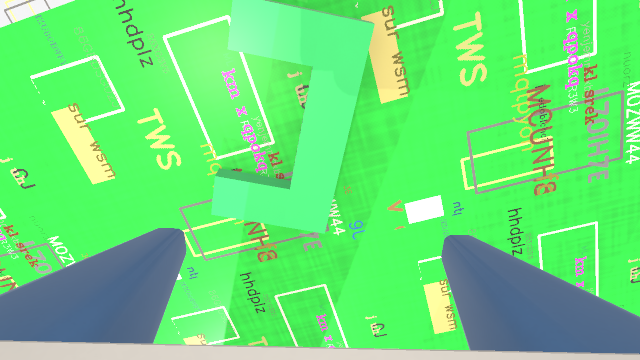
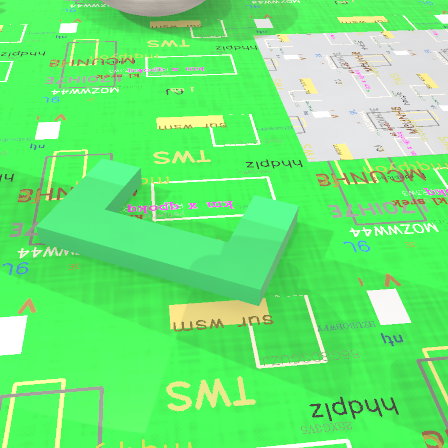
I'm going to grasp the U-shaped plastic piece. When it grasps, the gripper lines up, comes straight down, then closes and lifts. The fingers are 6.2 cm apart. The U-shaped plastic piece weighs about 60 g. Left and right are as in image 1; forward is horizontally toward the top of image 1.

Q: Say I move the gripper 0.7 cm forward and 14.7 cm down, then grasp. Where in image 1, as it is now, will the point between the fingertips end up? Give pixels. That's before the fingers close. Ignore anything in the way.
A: (317, 80)

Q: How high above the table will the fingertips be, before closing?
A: 0.4 cm

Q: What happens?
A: It's held firmly, and lifts cleanly.

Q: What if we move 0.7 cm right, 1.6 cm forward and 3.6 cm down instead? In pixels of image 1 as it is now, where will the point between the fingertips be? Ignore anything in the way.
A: (339, 131)

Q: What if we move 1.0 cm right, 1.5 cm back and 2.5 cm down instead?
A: (347, 239)

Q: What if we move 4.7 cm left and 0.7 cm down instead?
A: (132, 228)

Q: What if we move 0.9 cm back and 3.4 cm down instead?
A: (316, 207)

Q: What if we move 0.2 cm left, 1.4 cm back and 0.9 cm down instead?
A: (306, 269)

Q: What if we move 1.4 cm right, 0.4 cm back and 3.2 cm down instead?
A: (361, 198)

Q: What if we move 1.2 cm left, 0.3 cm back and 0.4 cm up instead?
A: (265, 265)

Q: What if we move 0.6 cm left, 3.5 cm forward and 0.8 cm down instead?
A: (286, 94)
